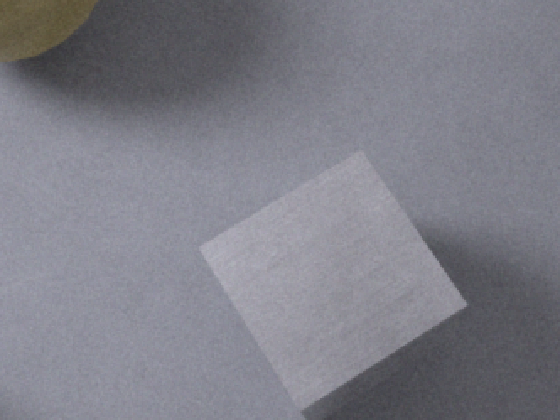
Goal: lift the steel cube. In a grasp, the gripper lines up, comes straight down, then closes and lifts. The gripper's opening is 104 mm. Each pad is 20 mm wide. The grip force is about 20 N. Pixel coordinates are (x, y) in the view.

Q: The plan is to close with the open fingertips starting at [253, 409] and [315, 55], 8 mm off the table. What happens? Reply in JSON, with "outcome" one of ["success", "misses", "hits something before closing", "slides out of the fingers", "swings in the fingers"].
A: {"outcome": "slides out of the fingers"}
